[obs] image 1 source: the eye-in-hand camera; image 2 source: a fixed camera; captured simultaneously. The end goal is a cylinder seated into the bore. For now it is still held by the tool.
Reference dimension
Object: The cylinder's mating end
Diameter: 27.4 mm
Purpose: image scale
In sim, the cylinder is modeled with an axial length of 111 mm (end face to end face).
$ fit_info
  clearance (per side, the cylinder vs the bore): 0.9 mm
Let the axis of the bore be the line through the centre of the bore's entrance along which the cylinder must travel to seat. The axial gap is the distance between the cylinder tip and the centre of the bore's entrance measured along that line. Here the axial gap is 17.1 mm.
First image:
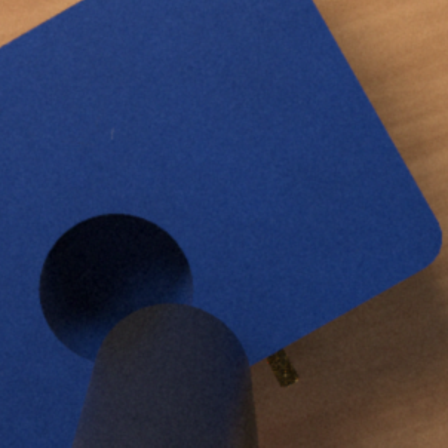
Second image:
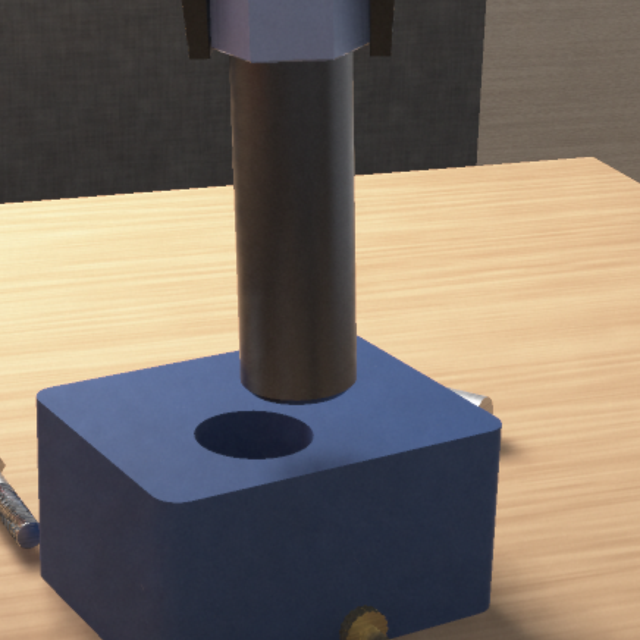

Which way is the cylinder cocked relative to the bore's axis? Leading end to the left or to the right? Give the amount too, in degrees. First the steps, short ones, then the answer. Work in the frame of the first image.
Leading end at (172, 376)
20 mm back along its center line: (168, 426)
If it were straight, that would be at (174, 426)
The difference has a component of 6.0 px to the left
At about 6.44 px/mm, that's 6.0 / 6.44 = 0.9 mm
Its rear end leans asin(0.9 / 20) = 3° that way, so its leading end points to the right
So: 3° right

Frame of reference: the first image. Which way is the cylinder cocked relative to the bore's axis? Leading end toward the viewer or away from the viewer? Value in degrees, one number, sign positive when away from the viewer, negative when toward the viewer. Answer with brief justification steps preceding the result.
If it were straight, the cylinder would be seen about 21° from end-on
It's seen about 21° from end-on
Its rear end leans 21 - 21 = 0°
So: 0

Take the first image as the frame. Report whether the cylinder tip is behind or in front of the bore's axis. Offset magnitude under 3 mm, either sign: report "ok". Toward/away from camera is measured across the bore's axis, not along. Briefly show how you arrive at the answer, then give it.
The first image: leading end at (172, 376), bore at (116, 289)
The second image: leading end at (298, 385), bore at (253, 434)
Let g be the gap along the axis, d the offset away from the first image's camera, and s the offset to the right in the first image
s ≈ 10.5 mm
In the first image it looks 13.6 mm out along the axis: 0.3 g + 0.95 d - 0.08 s = 13.6
In the second image it looks 11.6 mm out along the axis: 0.91 g - 0.41 d - 0.01 s = 11.6
Solving: g = 17.3 mm, d = 9.8 mm
So: Behind
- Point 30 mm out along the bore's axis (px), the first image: (110, 346)
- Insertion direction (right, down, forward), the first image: [0.00, -0.06, 1.00]
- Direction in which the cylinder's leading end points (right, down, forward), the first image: [0.04, -0.06, 1.00]
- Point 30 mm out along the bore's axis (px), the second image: (256, 318)
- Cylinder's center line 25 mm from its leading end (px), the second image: (296, 285)
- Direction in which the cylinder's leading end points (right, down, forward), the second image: [0.03, 0.94, 0.35]
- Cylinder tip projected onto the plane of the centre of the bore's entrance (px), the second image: (296, 452)
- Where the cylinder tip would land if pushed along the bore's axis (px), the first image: (170, 342)
